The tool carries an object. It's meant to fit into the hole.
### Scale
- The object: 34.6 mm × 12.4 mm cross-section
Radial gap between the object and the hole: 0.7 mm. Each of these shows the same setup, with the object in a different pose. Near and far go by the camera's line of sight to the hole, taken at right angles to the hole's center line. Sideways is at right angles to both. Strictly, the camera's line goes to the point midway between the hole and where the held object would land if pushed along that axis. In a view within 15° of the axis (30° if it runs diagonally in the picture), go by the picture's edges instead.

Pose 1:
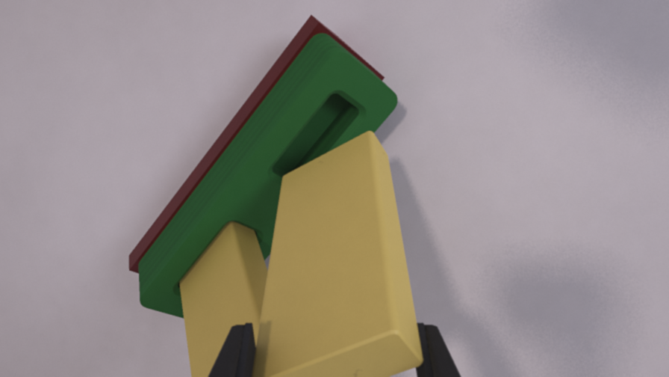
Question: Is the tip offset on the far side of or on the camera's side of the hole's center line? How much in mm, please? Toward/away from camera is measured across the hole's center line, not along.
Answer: far side, 2.2 mm
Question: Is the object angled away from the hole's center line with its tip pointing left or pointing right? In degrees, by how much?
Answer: right, 17°
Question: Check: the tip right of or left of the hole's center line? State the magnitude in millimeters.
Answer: right, 0.7 mm
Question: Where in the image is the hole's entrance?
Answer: (317, 143)

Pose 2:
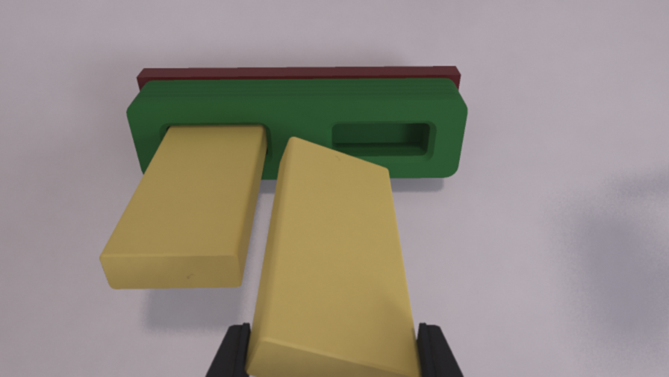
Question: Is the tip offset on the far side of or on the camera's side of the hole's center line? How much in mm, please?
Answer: camera's side, 4.8 mm
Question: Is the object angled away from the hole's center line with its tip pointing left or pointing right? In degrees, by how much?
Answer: right, 1°
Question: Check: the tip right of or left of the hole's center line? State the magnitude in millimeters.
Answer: left, 17.0 mm
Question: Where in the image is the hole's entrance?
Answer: (380, 142)

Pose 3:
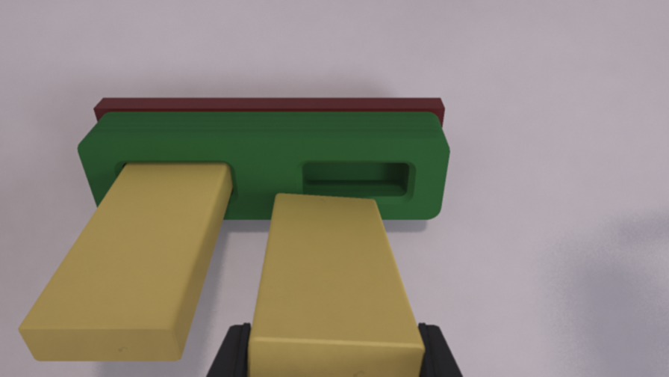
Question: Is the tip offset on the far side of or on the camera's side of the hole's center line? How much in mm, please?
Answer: far side, 10.7 mm
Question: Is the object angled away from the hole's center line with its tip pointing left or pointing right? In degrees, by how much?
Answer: left, 3°
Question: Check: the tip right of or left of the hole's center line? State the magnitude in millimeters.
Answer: left, 10.6 mm
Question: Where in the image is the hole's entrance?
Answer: (355, 183)

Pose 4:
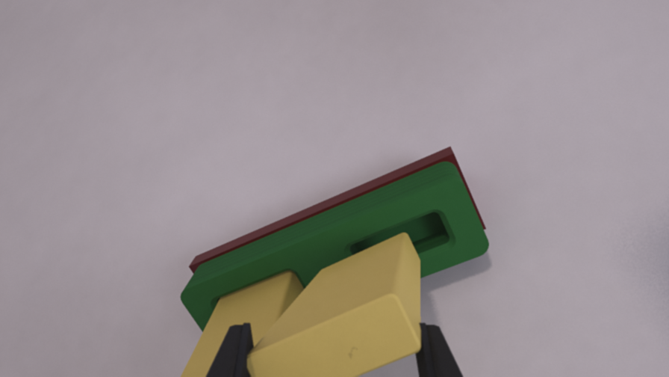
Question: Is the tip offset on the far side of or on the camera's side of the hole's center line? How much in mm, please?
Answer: far side, 1.9 mm
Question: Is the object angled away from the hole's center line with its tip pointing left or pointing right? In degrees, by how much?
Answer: right, 4°
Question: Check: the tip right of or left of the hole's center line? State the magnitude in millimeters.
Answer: left, 11.1 mm
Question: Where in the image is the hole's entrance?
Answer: (399, 246)

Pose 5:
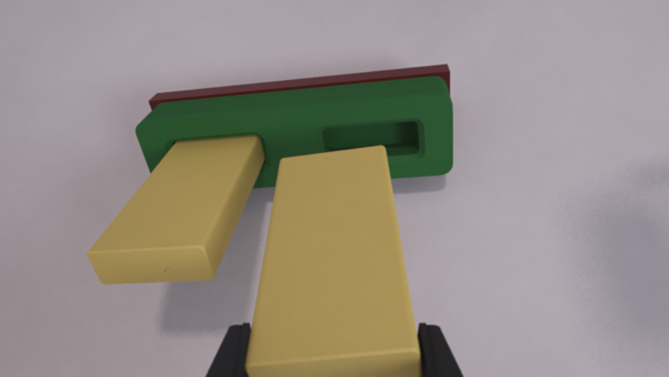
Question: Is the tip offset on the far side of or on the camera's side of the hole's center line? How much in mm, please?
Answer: camera's side, 2.3 mm
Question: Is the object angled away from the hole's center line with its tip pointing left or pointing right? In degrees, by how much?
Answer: left, 5°
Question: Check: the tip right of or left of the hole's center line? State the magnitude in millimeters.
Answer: left, 11.7 mm
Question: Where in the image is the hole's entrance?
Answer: (370, 143)

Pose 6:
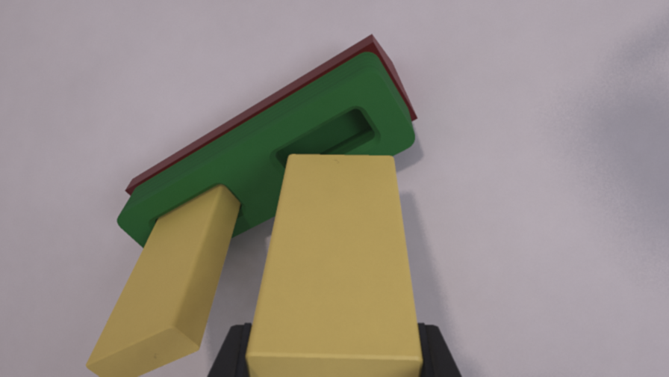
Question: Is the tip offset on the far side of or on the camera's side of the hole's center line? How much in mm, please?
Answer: camera's side, 0.6 mm
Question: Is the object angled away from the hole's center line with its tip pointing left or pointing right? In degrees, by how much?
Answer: right, 1°
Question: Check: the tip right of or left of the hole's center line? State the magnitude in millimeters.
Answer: right, 5.9 mm
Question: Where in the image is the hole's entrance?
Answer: (324, 148)

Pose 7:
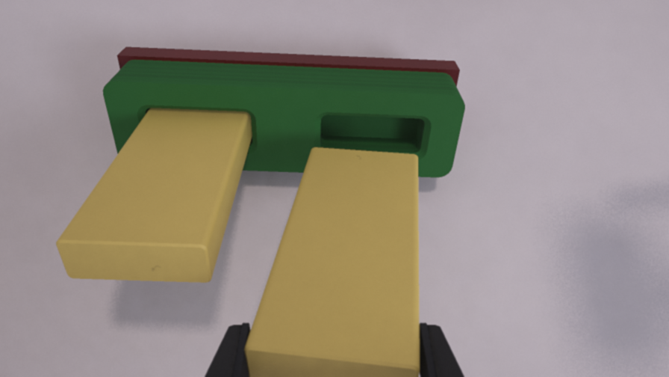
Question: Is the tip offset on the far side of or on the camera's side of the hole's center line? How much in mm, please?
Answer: far side, 2.5 mm
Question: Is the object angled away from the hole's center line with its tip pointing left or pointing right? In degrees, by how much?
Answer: right, 8°
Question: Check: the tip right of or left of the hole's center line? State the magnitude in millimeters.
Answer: left, 3.9 mm
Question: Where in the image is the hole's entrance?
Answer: (372, 137)

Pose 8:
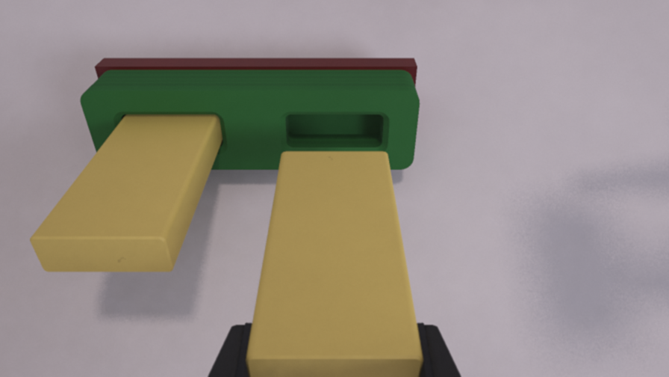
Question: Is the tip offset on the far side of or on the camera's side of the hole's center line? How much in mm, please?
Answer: 0.0 mm
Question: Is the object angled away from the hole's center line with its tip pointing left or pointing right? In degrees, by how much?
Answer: 0°
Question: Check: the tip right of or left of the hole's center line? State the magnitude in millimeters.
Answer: 0.0 mm
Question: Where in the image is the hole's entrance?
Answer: (334, 133)
